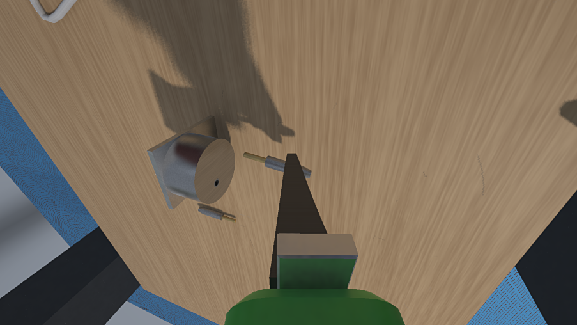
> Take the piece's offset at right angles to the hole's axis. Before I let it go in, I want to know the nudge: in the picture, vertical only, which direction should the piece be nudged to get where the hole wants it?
Down

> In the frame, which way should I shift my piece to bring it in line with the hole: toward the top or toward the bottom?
bottom

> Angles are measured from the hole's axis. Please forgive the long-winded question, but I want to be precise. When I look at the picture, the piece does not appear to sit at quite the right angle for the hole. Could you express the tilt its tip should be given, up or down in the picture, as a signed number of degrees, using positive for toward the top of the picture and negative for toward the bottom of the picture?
-4°

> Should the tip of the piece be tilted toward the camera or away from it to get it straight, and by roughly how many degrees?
Away from the camera, 4°

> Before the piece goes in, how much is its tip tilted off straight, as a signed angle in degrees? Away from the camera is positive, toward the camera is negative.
-4°

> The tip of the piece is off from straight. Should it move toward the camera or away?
away
